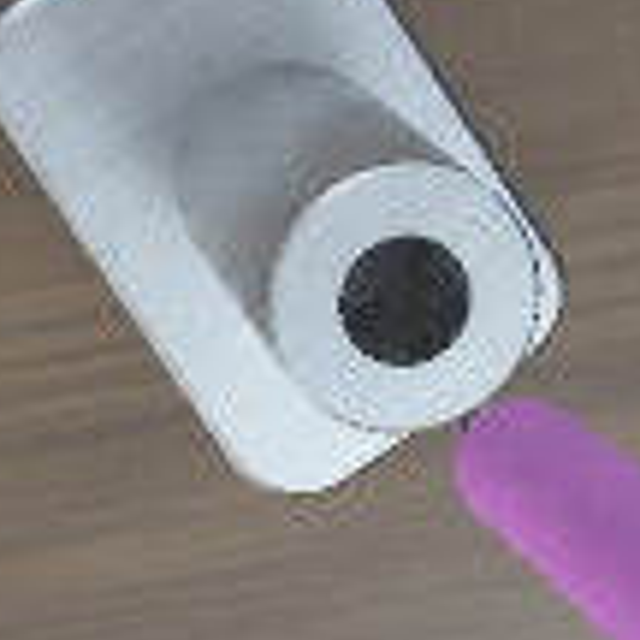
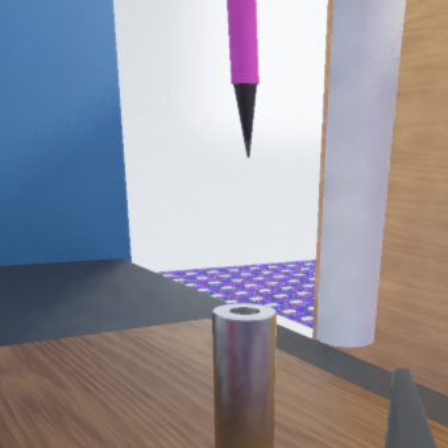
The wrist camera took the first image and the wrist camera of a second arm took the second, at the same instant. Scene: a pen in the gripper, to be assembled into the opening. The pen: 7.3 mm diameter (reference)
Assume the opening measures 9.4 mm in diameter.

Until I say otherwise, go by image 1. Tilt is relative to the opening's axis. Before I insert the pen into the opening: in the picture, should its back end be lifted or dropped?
Dropped
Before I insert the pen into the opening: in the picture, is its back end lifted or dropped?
Lifted
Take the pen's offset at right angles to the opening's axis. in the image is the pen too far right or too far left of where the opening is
too far left
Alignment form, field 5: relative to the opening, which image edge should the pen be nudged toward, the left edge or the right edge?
Right edge
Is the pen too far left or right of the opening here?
left
